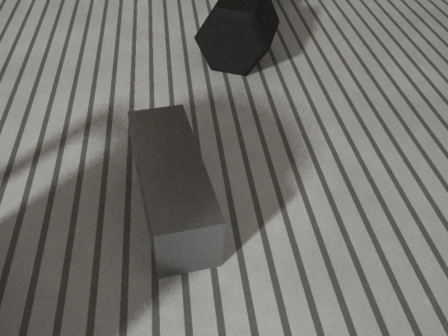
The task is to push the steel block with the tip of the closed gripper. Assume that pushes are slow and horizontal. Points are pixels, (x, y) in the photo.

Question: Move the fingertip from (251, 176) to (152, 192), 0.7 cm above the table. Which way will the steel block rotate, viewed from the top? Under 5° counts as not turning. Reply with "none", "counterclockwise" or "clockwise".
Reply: counterclockwise
